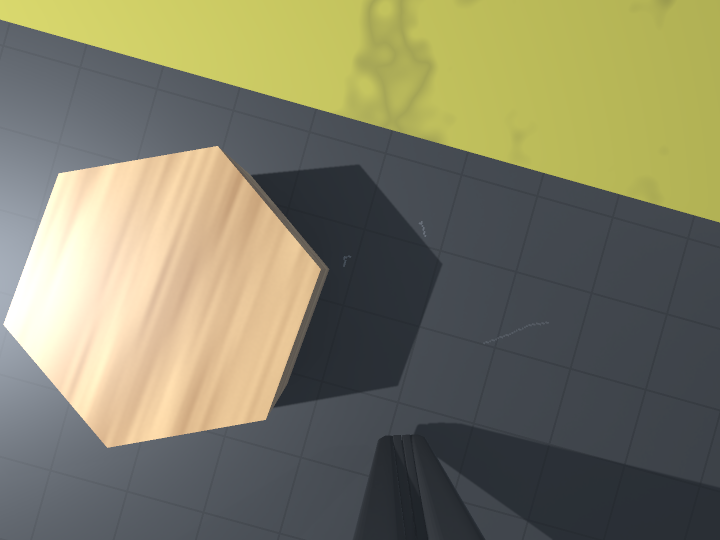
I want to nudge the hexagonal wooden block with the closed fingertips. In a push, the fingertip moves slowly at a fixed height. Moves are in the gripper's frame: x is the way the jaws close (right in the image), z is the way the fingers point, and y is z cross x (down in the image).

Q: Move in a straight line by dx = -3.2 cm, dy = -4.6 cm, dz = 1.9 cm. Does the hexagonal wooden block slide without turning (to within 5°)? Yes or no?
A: No
